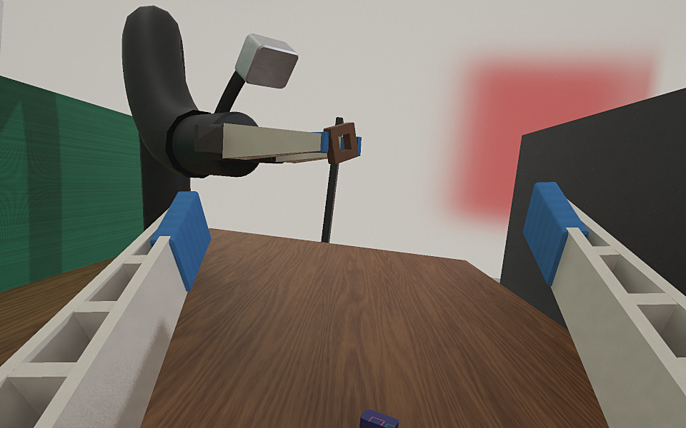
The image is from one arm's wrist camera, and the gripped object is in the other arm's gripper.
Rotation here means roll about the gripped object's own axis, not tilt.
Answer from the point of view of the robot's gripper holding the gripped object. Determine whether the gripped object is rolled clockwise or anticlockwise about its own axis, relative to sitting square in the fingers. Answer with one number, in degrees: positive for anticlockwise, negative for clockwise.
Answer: -17
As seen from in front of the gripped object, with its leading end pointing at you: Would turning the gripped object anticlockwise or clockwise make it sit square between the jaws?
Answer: Clockwise
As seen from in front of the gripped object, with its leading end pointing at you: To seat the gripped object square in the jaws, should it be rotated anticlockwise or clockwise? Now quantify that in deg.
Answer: Clockwise, 17 degrees
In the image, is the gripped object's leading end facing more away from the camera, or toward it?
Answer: Toward
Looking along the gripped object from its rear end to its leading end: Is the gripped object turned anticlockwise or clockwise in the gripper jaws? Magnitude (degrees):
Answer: Clockwise, 17 degrees
